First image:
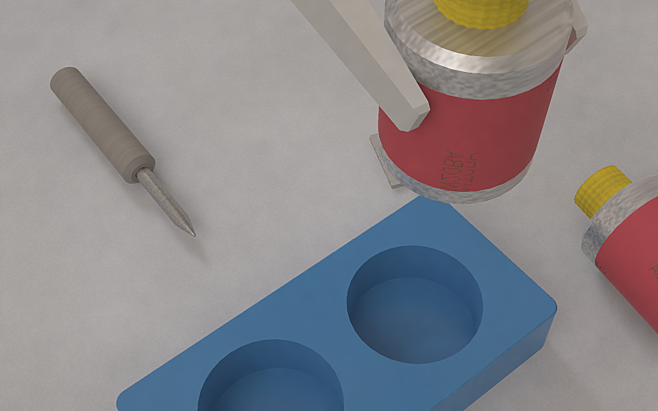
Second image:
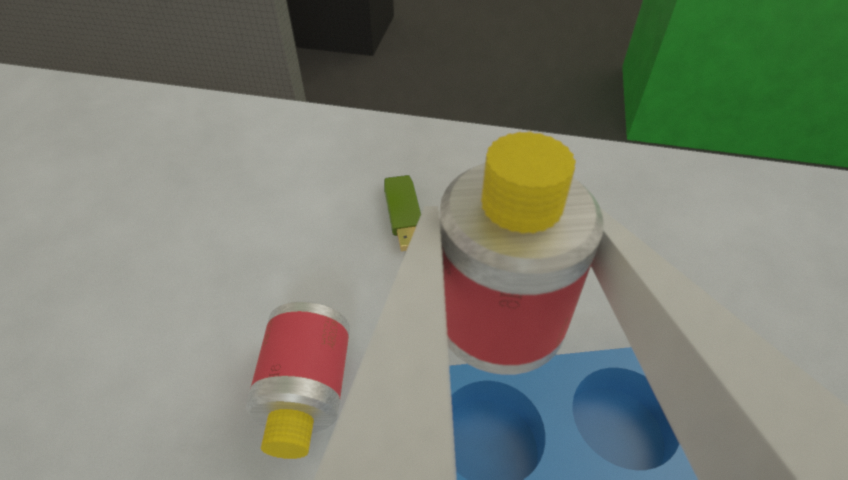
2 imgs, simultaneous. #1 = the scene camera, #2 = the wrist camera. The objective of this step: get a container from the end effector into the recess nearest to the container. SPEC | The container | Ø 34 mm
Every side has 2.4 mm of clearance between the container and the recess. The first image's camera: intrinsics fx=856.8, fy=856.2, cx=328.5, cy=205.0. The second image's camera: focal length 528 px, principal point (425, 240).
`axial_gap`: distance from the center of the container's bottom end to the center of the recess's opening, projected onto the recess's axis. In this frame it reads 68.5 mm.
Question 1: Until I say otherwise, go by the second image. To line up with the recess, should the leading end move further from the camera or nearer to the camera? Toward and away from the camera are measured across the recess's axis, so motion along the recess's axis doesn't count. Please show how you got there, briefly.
The second image: leading end at (500, 320), recess at (491, 430)
The first image: leading end at (454, 146), recess at (414, 301)
Let g be the gap along the axis, d the offset away from the second image's camera, and s the offset to the right in the second image
s ≈ -4.6 mm
In the second image it looks 27.4 mm out along the axis: 0.38 g + 0.93 d + 0.03 s = 27.4
In the first image it looks 34.9 mm out along the axis: 0.51 g - 0.79 d - 0.35 s = 34.9
Solving: g = 68.1 mm, d = 1.8 mm
Answer: nearer

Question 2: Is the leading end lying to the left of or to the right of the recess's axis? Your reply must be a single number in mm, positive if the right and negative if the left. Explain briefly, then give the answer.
Leading end at (500, 320), recess at (491, 430)
Gap along the axis ≈ 68.5 mm
Pushed straight in, it lands at (479, 422)
Its miss has a component of 12.9 px to the left
Scale that way ≈ 2.81 px/mm
Offset = 12.9 / 2.81 = 4.6 mm
Answer: -4.6

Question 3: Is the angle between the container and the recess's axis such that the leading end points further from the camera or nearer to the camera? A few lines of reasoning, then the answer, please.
If it were straight, the container would be seen about 33° from end-on
It's seen about 35° from end-on
Its rear end leans 35 - 33 = 2° further from the camera, so its leading end points nearer to the camera
Answer: nearer
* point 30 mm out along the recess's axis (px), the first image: (421, 242)
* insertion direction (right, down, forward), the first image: [0.02, 0.60, 0.80]
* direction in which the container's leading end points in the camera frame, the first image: [0.01, 0.57, 0.82]
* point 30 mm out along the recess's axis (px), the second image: (500, 394)
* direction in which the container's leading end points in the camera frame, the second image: [0.00, 0.68, 0.73]
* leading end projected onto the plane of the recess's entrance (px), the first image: (432, 303)
